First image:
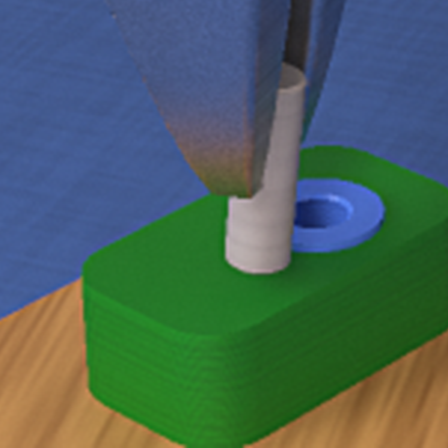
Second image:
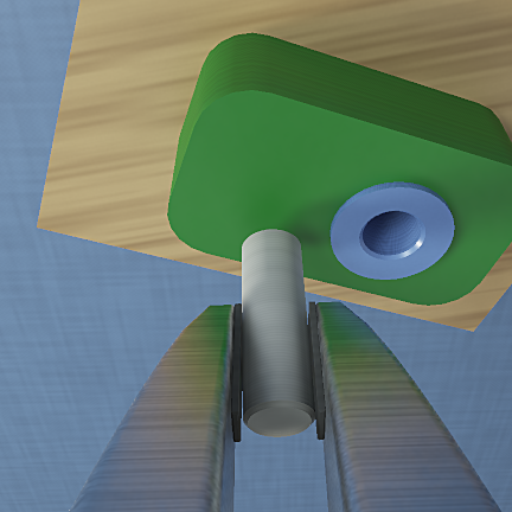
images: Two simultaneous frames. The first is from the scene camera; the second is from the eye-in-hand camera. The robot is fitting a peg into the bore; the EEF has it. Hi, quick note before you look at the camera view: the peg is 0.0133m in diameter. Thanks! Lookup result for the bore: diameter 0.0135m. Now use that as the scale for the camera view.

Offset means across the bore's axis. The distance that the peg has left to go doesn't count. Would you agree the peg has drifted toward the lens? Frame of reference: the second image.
Yes
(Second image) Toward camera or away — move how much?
4 mm away from the camera.
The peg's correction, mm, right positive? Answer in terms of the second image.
27 mm
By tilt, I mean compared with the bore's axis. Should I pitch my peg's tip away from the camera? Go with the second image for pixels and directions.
Yes.
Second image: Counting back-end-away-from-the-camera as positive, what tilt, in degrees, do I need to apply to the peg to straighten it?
-7 degrees
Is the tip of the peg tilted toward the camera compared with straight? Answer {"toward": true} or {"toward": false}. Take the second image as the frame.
{"toward": true}
